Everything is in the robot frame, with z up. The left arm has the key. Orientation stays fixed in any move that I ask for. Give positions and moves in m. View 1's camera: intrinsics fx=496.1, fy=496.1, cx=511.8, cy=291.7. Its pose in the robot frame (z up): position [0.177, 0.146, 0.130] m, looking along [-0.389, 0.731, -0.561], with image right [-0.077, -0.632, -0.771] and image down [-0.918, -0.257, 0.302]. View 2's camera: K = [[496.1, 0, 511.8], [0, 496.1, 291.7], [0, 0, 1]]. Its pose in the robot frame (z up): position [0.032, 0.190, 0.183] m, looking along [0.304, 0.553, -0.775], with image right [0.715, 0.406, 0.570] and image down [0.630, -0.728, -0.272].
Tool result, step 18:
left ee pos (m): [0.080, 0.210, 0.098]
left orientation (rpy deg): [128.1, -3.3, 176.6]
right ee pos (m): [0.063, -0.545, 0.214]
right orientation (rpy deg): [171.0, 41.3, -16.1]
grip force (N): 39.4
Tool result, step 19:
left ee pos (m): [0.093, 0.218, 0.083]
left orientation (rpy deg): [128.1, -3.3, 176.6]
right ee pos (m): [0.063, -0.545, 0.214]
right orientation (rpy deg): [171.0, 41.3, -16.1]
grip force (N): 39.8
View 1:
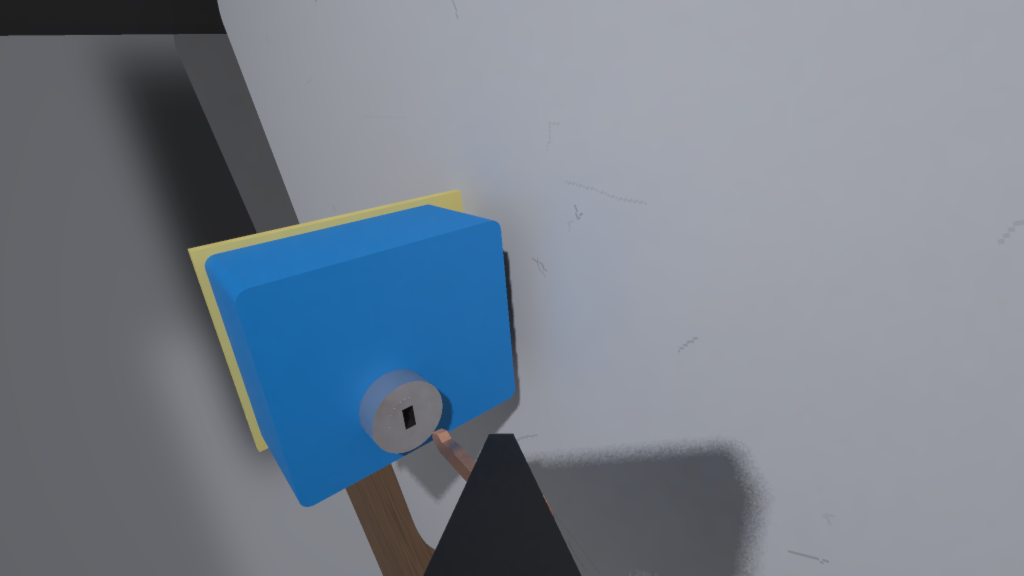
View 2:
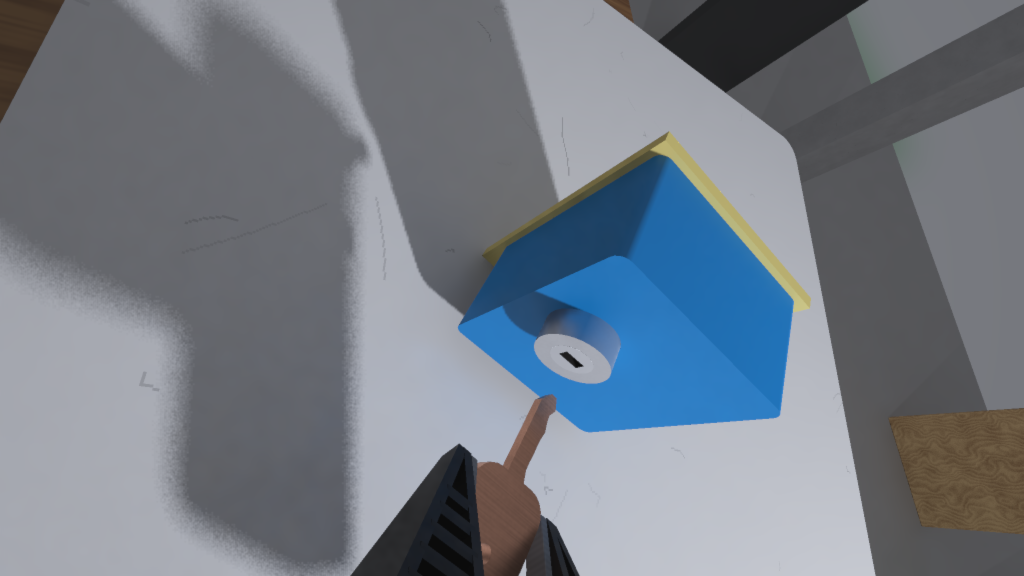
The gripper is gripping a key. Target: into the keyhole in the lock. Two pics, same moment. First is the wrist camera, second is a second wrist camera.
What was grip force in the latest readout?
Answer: 39.8 N
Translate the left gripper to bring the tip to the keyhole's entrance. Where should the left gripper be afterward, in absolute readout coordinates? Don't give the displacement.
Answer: [0.093, 0.229, 0.085]
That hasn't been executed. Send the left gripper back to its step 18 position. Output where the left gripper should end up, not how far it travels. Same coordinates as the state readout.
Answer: [0.080, 0.210, 0.098]
